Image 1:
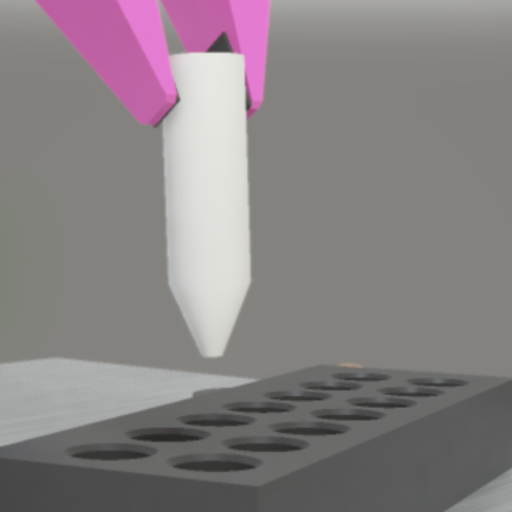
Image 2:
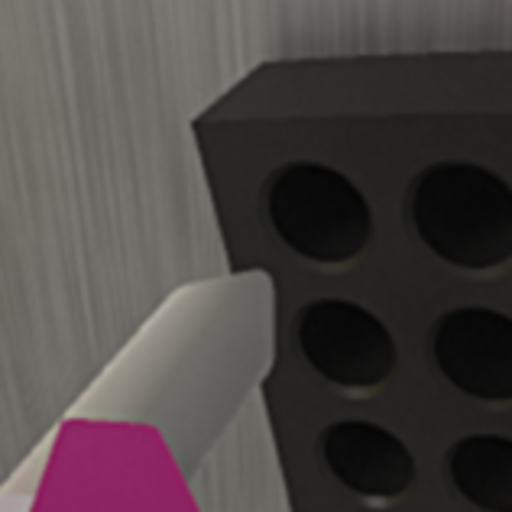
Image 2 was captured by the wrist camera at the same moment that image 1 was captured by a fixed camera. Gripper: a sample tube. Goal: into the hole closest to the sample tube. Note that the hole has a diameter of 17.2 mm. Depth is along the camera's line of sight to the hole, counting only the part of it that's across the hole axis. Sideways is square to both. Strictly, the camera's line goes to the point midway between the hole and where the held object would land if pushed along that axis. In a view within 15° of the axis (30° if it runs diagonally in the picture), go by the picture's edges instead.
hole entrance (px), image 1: [214, 462]
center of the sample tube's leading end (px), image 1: [212, 355]
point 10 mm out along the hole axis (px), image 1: [214, 413]
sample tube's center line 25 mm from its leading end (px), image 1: [208, 229]
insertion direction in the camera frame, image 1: [-0.01, 0.99, 0.10]
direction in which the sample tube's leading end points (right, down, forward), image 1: [0.03, 0.99, 0.10]
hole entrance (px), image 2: [315, 218]
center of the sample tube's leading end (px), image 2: [259, 283]
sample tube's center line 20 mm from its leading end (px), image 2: [199, 358]
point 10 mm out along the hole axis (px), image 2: [290, 248]
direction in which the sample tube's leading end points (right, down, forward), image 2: [0.47, -0.62, 0.63]
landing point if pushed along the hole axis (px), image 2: [317, 214]
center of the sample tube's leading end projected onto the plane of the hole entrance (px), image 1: [211, 462]
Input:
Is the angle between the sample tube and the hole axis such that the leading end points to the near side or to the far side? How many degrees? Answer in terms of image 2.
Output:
2 degrees to the far side
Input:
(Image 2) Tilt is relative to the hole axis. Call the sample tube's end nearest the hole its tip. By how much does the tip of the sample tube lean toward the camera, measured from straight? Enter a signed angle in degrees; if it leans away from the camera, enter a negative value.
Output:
-2°
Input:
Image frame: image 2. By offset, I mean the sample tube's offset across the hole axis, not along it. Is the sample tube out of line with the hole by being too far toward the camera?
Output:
Yes
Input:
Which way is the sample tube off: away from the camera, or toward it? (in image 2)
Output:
toward
